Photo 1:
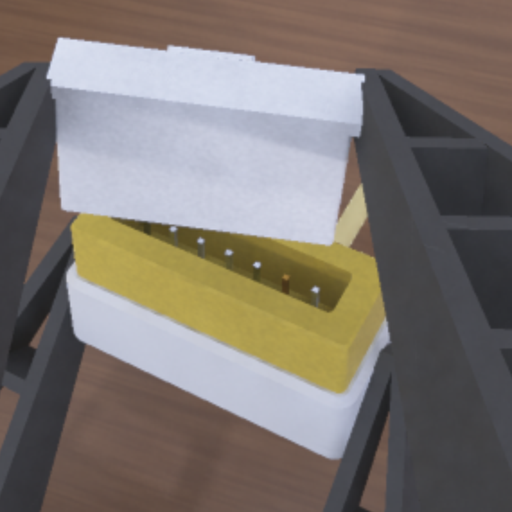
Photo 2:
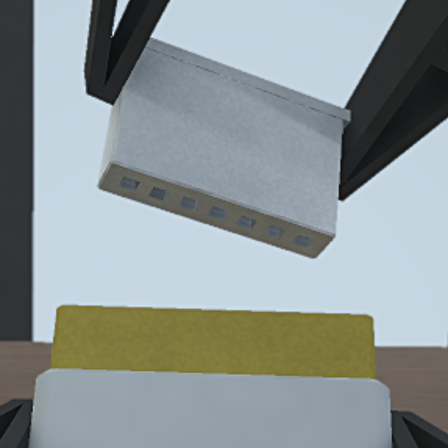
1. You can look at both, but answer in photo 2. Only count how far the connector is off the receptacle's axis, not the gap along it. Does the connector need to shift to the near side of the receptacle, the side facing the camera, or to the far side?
far

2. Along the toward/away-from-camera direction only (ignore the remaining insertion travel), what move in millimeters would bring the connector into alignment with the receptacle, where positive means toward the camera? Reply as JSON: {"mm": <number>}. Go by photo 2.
{"mm": -7.2}

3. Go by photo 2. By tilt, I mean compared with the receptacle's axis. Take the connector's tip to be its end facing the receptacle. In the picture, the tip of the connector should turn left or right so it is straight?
right
